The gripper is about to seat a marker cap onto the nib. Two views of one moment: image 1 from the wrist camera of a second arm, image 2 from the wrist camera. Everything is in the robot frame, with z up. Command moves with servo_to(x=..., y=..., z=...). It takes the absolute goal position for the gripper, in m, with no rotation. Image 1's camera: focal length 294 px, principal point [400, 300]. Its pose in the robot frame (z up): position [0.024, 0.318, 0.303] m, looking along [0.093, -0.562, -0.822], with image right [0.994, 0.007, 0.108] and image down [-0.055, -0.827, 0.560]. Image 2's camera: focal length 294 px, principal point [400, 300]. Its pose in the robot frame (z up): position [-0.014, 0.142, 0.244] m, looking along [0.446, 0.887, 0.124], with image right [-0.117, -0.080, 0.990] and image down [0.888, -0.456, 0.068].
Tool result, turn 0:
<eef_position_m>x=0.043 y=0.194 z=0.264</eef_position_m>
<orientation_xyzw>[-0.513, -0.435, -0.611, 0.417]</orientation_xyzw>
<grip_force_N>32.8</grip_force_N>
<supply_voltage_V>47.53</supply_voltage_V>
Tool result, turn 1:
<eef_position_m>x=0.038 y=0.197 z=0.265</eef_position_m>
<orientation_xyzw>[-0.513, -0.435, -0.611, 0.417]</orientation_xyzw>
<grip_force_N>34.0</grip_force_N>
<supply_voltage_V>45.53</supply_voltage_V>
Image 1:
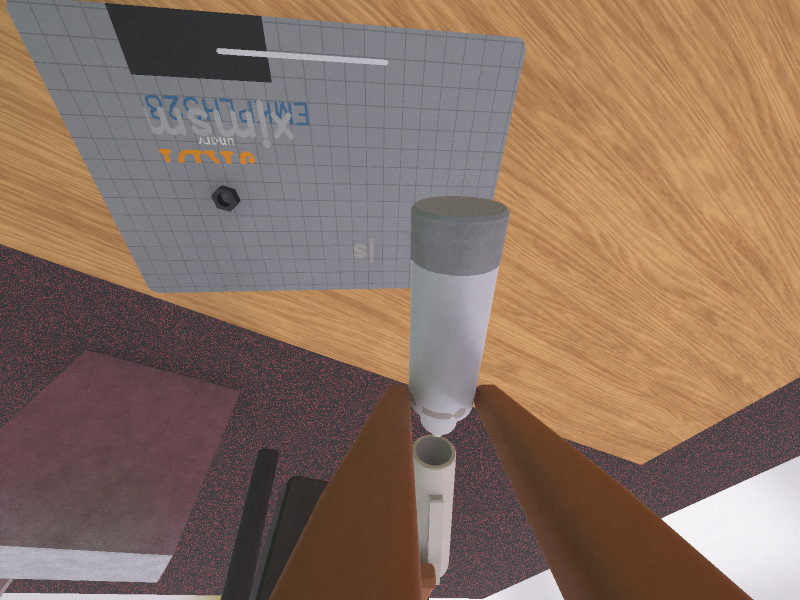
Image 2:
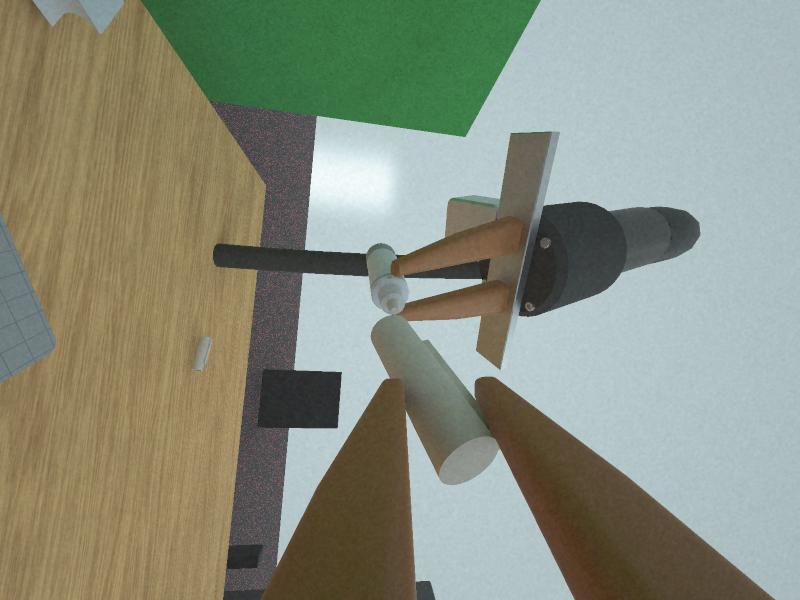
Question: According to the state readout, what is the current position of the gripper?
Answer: x=0.038 y=0.197 z=0.265
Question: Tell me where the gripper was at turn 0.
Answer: x=0.043 y=0.194 z=0.264
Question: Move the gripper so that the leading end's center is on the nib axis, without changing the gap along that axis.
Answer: servo_to(x=0.037, y=0.197, z=0.268)
